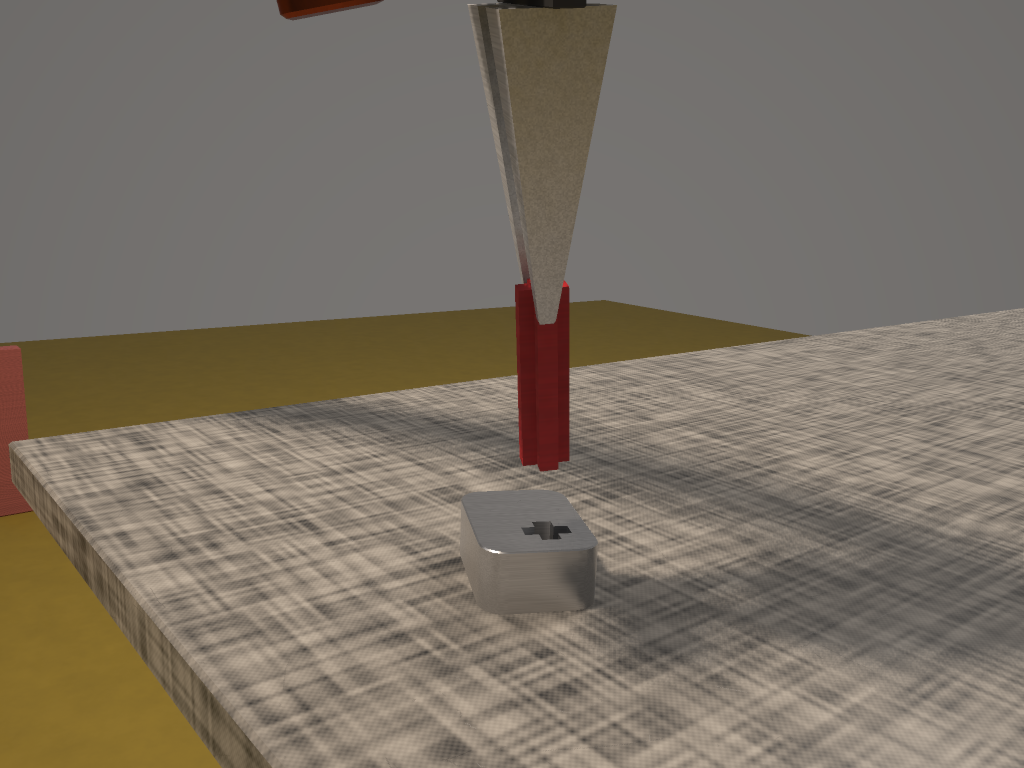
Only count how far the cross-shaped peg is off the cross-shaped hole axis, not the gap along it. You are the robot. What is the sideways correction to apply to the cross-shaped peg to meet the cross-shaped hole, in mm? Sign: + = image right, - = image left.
+2.3 mm
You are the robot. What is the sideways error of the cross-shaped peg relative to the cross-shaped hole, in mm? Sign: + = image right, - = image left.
-2.3 mm
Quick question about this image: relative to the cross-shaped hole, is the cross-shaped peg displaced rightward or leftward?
It's displaced leftward.
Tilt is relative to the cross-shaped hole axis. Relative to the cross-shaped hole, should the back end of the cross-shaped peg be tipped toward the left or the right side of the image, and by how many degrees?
Toward the right side, 3.0 degrees
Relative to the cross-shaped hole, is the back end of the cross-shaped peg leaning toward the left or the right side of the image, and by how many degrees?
Toward the left side, 3.0 degrees
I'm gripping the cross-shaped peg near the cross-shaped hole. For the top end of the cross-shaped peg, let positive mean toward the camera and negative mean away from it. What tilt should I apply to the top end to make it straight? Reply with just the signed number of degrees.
-12.0
